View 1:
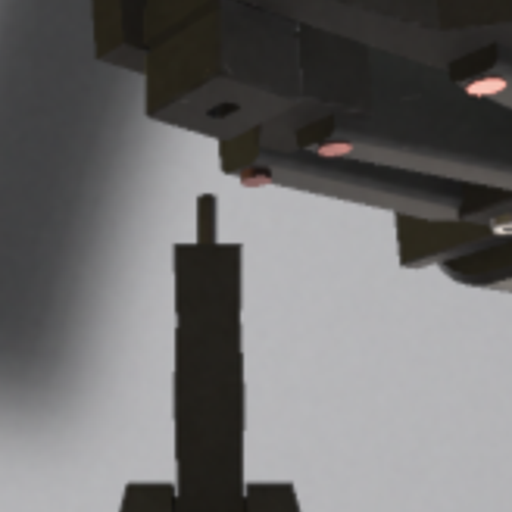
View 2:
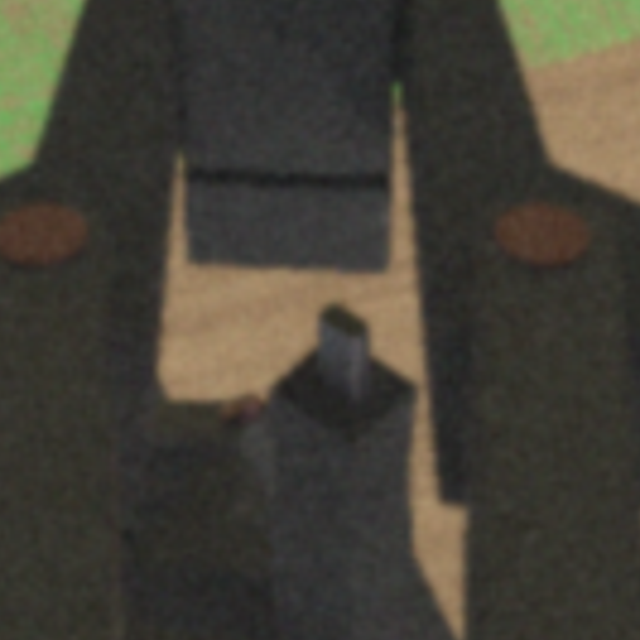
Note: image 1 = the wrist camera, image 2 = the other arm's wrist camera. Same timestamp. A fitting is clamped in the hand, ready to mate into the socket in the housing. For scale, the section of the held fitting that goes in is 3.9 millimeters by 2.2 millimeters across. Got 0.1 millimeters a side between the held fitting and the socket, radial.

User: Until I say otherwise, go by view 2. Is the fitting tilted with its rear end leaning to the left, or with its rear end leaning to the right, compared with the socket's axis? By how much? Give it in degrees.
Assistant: 0°
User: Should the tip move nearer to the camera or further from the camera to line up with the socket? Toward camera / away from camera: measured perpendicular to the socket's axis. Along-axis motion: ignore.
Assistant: Further
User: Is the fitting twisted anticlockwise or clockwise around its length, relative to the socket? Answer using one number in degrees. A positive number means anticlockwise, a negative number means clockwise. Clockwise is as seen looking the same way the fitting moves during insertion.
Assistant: 37
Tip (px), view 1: (206, 200)
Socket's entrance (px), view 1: (222, 110)
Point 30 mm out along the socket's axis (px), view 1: (225, 377)
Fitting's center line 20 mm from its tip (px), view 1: (208, 376)
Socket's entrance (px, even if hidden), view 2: (293, 212)
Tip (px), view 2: (343, 320)
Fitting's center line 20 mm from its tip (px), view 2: (342, 516)
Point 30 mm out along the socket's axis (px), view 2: (295, 515)
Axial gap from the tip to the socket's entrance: 9.2 mm
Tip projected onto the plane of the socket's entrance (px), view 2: (344, 220)
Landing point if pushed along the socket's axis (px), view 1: (206, 122)
